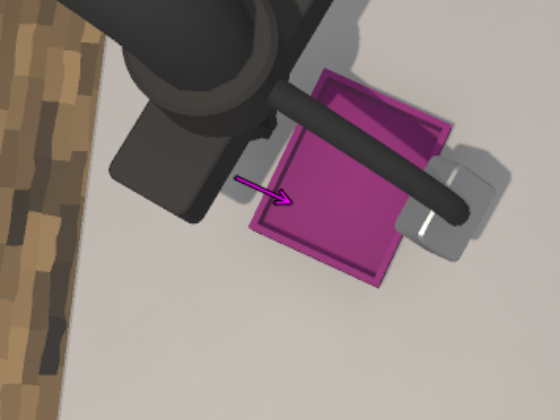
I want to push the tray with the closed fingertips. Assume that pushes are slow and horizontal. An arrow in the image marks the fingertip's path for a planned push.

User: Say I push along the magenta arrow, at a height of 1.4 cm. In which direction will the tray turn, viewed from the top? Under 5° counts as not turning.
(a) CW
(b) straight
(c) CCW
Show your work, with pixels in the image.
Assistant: The push goes from (236, 177) to (289, 202).
In the image, it goes mostly right.
The center of mass is at (351, 178).
The push's line passes below the center of mass.
Pushing right, below the center of mass, turns it counterclockwise.
Answer: c
